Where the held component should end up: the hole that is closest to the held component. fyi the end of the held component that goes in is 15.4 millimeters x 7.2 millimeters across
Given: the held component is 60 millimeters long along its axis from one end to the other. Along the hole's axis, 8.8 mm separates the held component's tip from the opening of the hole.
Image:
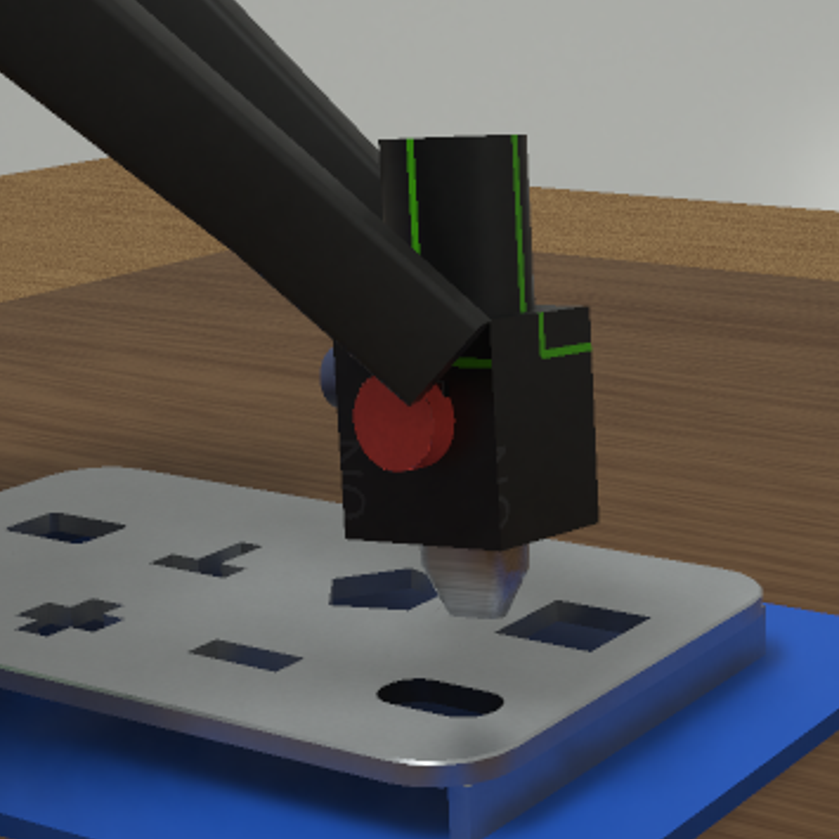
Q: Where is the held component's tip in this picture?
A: (477,614)

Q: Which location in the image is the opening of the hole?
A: (439,697)

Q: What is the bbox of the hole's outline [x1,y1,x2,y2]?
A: [376, 678, 504, 717]

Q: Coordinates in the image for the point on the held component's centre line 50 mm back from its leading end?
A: (456,222)

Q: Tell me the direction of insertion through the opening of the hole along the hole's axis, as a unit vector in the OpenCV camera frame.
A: [0.01, 0.96, 0.28]

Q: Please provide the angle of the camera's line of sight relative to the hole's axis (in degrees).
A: 68.7°

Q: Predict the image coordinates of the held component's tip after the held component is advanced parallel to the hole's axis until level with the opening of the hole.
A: (480,679)

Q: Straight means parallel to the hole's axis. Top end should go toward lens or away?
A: toward

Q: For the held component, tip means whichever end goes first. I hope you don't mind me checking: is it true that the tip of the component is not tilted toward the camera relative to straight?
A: No

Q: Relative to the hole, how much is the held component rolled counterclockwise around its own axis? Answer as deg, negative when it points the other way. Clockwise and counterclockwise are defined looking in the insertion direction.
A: -1.4

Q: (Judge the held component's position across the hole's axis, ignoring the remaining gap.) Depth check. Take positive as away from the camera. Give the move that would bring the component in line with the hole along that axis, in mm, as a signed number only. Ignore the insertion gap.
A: -6

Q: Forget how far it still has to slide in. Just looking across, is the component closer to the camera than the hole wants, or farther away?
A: farther away

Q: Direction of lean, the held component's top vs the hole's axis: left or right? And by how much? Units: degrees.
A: Left, 0.8°

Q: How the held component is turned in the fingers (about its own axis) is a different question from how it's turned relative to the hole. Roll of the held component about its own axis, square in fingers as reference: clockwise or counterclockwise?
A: Clockwise

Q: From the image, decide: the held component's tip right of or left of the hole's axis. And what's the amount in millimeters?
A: Right, 5 mm

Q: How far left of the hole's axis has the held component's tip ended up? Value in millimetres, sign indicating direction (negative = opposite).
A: -5
